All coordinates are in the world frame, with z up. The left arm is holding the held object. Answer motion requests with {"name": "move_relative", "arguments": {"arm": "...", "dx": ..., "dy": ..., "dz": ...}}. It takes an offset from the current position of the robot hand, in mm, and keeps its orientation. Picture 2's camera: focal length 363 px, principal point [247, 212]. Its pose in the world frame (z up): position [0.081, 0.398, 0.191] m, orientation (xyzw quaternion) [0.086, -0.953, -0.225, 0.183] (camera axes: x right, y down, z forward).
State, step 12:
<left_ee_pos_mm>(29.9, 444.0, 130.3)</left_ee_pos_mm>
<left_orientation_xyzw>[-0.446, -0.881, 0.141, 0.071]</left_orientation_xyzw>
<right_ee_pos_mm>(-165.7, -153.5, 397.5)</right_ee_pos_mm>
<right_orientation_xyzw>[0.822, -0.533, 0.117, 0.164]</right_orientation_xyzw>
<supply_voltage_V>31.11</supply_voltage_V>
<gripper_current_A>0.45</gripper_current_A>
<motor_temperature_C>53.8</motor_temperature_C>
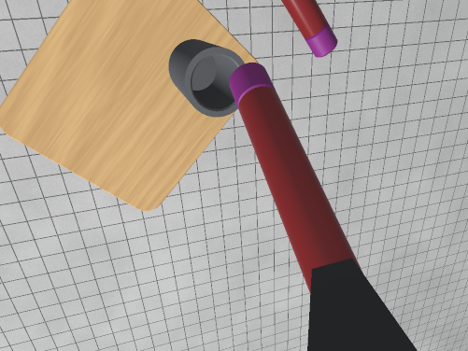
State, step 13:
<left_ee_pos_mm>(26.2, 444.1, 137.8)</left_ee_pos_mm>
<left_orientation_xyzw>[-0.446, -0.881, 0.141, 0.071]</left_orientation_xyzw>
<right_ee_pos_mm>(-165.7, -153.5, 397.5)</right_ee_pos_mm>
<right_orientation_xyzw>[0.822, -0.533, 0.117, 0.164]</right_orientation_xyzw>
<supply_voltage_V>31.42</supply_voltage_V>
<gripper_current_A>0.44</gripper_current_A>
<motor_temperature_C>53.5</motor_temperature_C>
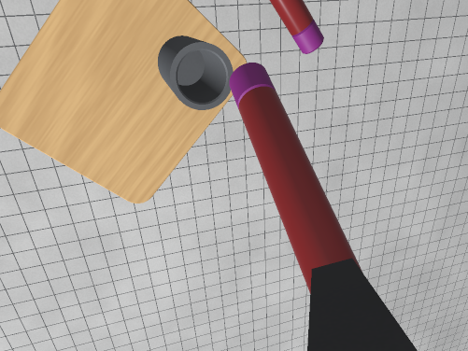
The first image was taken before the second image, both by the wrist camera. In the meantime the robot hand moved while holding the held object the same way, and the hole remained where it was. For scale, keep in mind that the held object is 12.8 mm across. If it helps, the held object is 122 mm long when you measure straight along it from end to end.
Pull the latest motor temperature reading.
53.5 C
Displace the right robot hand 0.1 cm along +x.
{"name": "move_relative", "arguments": {"arm": "right", "dx": 1.0, "dy": 0.0, "dz": 0.0}}
